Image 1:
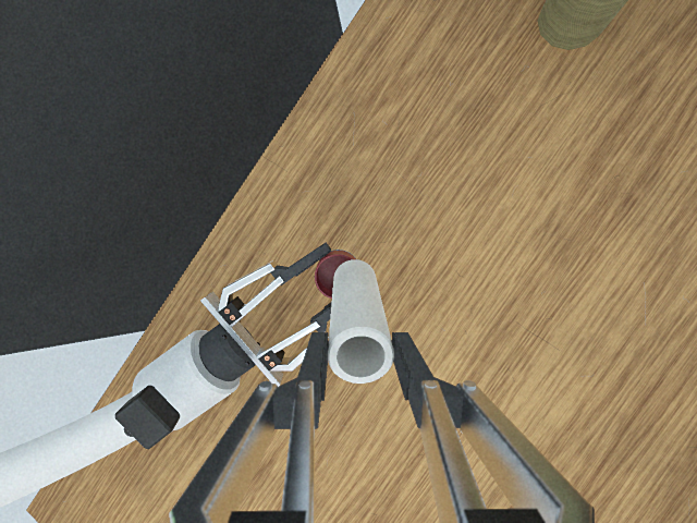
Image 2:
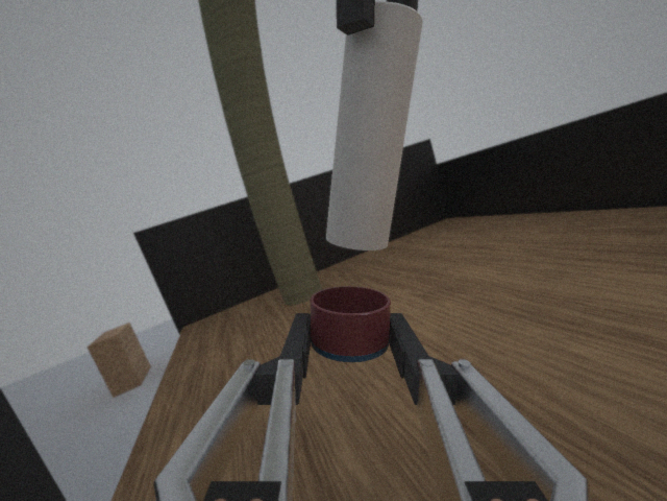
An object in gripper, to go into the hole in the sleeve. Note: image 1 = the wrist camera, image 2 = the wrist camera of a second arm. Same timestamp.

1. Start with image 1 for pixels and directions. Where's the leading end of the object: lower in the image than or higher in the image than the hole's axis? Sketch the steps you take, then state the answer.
Tip at [354, 279], hole at [337, 277]
Gap along the axis ≈ 28.9 mm
Pushed straight in, it lands at [353, 271]
Its miss has a component of 5.6 px up in the image
Scale that way ≈ 1.06 px/mm
Offset = 5.6 / 1.06 = 5.3 mm
Final answer: higher

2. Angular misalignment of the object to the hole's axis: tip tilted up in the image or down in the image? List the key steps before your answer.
Tip at [354, 279]
50 mm back along its center line: [356, 306]
If it were straight, that would be at [357, 297]
The difference has a component of 8.9 px down in the image
At about 1.39 px/mm, that's 8.9 / 1.39 = 6.4 mm
Its back end leans asin(6.4 / 50) = 7° that way, so its tip points up in the image
Final answer: up

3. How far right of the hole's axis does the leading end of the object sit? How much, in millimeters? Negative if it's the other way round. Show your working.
Tip at [354, 279], hole at [337, 277]
Gap along the axis ≈ 28.9 mm
Pushed straight in, it lands at [353, 271]
Its miss has a component of 15.7 px right
Scale that way ≈ 1.09 px/mm
Offset = 15.7 / 1.09 = 14.4 mm
Final answer: +14.4
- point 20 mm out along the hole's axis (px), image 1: [337, 283]
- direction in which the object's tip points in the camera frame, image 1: [-0.01, -0.33, 0.94]
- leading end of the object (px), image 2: [356, 241]
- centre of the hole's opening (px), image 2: [350, 298]
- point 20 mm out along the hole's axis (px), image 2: [350, 262]
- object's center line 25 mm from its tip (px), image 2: [362, 197]
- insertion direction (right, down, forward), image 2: [0.00, 0.98, 0.21]
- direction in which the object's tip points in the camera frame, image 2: [-0.10, 0.95, 0.29]
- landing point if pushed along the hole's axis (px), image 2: [355, 289]
